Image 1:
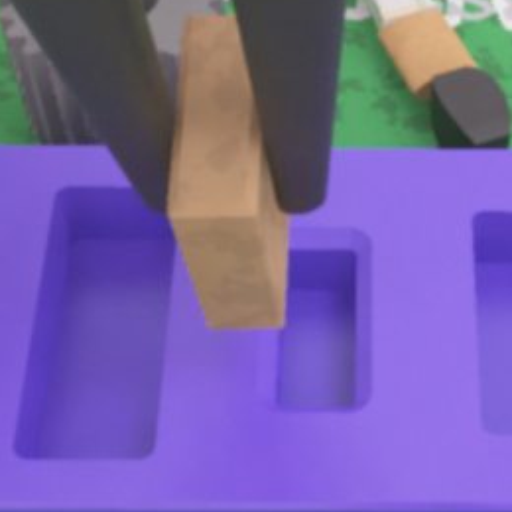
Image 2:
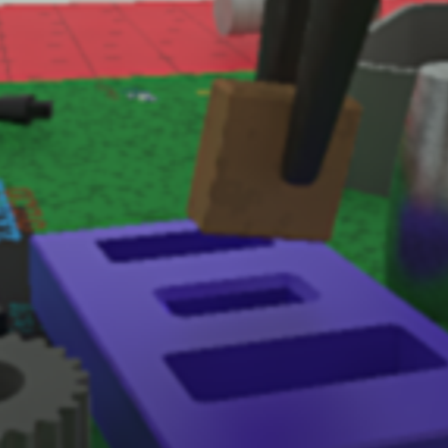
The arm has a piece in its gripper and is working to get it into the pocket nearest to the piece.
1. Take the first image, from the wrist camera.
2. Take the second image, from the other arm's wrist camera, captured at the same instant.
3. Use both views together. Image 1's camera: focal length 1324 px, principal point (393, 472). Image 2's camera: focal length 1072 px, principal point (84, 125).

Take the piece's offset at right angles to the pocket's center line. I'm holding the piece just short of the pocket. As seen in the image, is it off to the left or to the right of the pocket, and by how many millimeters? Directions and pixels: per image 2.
To the right, 2.9 mm
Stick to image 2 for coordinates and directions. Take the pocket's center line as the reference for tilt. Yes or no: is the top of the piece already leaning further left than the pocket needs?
no
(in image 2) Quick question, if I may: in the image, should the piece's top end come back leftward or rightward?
It should come back 10.0° leftward.
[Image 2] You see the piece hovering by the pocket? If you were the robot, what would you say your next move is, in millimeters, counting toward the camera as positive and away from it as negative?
-5.9 mm
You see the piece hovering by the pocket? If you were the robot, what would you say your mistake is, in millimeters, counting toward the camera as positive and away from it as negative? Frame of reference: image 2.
+5.9 mm
